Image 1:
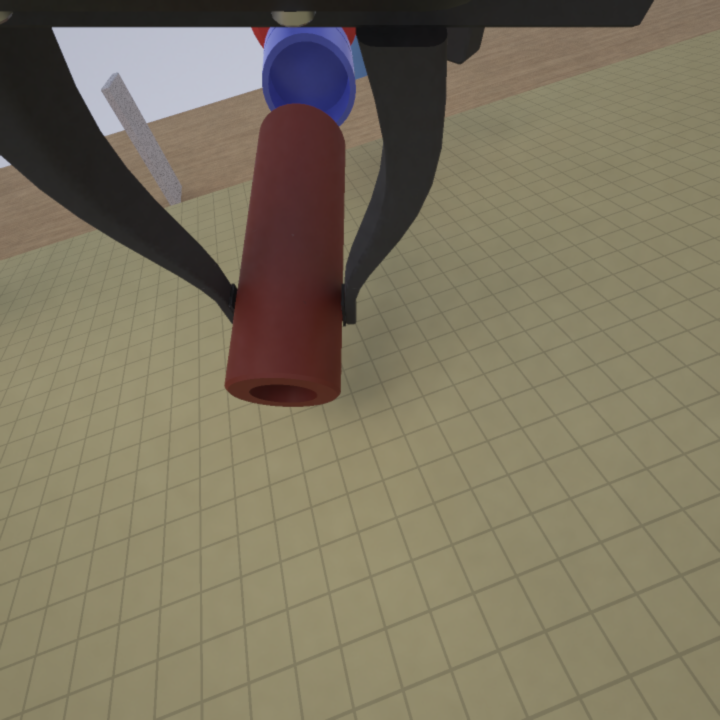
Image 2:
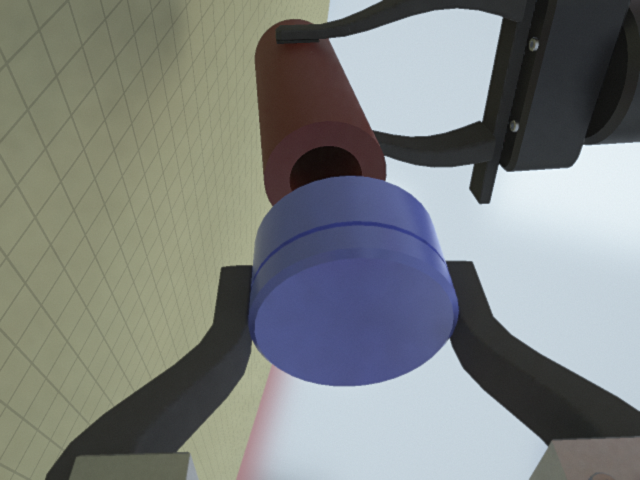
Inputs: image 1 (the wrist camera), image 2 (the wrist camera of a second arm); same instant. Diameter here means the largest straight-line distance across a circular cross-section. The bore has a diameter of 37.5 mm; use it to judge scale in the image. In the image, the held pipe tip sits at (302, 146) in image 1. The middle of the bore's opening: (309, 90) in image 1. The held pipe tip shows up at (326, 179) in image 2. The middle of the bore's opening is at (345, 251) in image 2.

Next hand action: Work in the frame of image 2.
Swing the held pipe's tail end 5° right and 4° to the near side, pivoting on its tip. Move the held pipe 3 mm right and 4 mm to the near side. Then push it straight in.
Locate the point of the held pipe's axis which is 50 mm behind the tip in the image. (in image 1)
(295, 242)
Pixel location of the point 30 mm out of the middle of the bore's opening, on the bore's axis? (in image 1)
(310, 131)
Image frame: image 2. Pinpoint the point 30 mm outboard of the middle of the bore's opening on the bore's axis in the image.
(337, 179)
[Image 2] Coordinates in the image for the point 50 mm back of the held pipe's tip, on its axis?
(308, 111)
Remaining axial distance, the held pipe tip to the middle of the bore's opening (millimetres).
36 mm
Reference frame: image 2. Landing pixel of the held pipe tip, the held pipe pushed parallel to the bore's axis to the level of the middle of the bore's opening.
(333, 263)
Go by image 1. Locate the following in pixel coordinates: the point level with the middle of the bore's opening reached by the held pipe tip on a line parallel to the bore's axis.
(302, 97)
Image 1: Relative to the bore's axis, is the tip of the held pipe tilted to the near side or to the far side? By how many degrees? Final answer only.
Near side, 5°
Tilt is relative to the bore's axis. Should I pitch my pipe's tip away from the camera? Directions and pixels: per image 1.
Yes.
